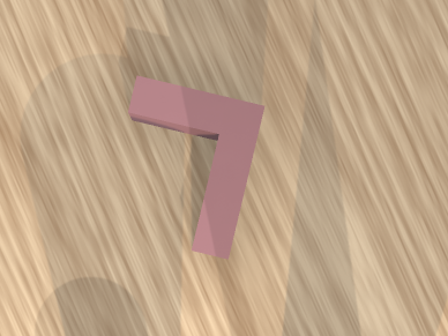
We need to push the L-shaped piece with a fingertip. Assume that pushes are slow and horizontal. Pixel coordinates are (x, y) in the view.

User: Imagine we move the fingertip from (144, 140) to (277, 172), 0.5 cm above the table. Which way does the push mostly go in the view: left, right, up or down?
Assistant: right

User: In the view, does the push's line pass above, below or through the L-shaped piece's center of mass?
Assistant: Through it

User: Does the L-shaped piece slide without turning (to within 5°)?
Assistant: Yes.
